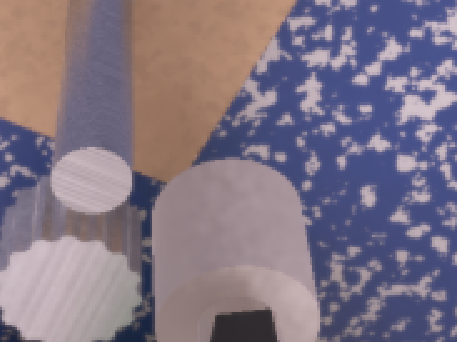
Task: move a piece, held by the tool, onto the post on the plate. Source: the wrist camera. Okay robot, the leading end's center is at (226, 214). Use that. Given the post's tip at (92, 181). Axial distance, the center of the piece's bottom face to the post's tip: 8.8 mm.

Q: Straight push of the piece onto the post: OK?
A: Not yet. Tilt the piece's rear end 4° to the near side, pivoting on its leading end. Move the piece 13.0 mm left and 2.2 mm to the far side. Then slide it straight on.
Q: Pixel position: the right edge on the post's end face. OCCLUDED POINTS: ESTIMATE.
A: (132, 179)
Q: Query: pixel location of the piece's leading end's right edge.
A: (301, 212)
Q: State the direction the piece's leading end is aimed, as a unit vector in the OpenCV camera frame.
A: [-0.08, -0.55, 0.83]
